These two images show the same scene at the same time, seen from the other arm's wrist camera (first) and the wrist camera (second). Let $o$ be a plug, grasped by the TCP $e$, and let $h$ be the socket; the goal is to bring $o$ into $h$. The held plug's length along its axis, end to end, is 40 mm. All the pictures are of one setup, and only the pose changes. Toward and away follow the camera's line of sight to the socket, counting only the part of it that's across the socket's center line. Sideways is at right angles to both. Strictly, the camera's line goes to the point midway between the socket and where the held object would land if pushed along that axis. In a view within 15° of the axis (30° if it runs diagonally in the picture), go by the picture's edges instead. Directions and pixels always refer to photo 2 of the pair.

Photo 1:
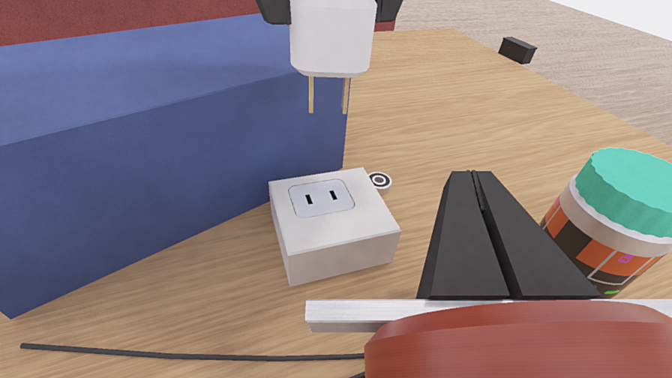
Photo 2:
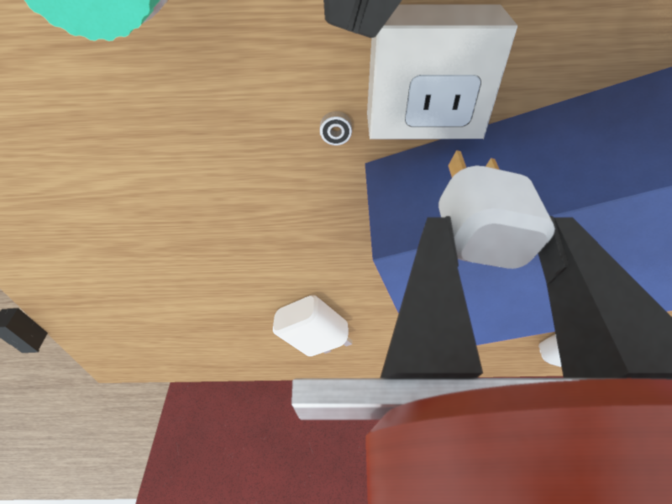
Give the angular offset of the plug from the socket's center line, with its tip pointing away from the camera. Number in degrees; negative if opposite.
0.0

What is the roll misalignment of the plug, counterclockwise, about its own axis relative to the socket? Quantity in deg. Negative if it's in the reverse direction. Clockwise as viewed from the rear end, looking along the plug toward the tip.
-14.0

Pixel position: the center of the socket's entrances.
[441, 102]

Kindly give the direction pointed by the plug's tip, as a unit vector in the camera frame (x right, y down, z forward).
[0.00, -0.74, 0.68]

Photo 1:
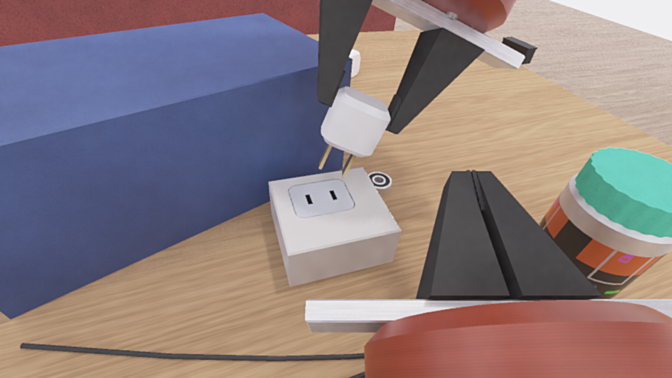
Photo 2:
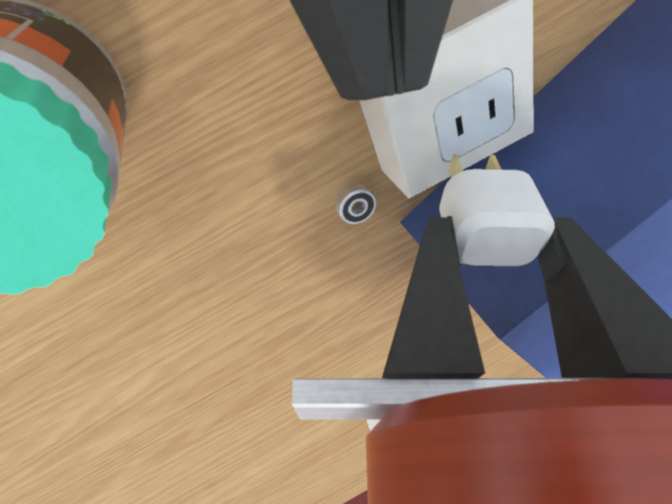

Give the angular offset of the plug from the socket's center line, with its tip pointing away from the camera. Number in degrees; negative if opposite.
11.9

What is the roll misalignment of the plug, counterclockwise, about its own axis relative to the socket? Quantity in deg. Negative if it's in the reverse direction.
-20.5

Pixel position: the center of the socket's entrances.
[475, 117]

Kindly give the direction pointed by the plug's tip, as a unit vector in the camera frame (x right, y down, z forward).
[0.00, -0.74, 0.68]

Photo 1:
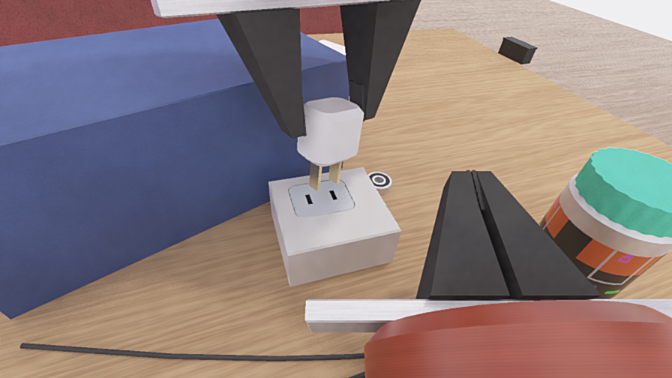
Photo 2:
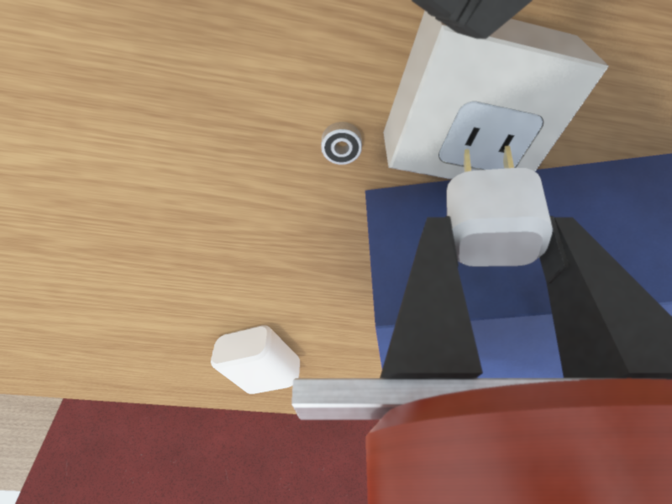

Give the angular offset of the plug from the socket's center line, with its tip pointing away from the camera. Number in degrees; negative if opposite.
-1.4

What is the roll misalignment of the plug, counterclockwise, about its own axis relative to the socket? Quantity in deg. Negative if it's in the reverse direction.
23.7

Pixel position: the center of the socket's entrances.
[489, 140]

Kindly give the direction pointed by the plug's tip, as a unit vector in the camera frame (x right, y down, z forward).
[0.12, -0.80, 0.59]

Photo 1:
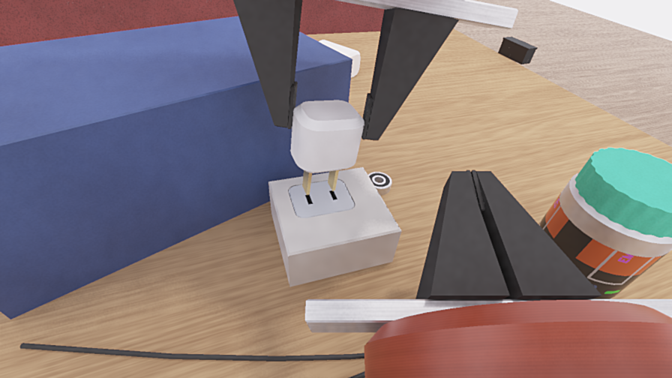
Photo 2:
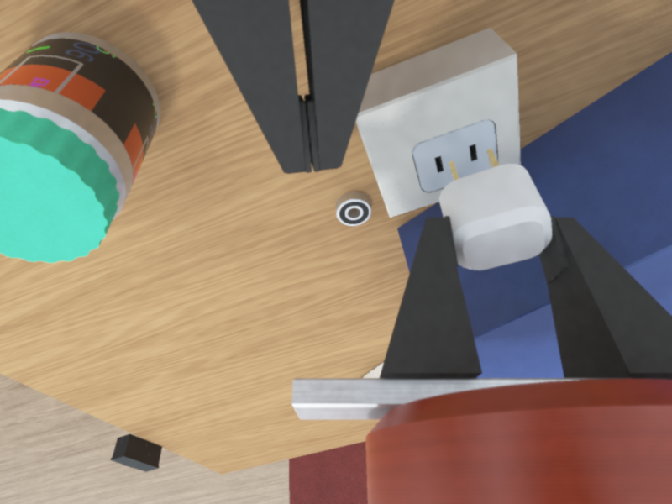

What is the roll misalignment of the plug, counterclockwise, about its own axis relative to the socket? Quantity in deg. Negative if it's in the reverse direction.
3.9

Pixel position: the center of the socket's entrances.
[456, 158]

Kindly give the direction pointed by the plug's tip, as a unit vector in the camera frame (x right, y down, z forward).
[0.00, -0.74, 0.68]

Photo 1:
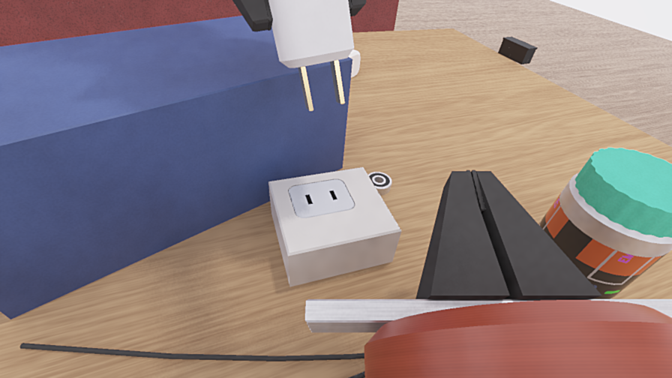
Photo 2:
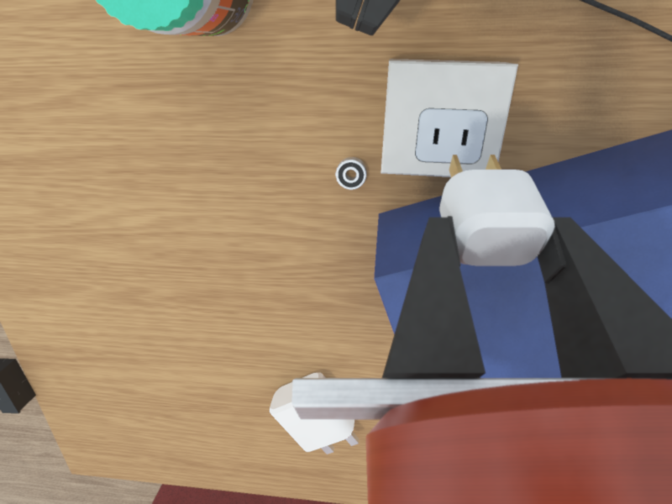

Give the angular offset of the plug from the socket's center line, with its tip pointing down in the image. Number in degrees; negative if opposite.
-20.5

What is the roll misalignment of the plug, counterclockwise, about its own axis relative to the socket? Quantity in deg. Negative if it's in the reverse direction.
0.0

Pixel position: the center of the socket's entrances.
[450, 136]

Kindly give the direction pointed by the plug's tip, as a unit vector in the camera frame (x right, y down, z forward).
[0.00, -0.74, 0.68]
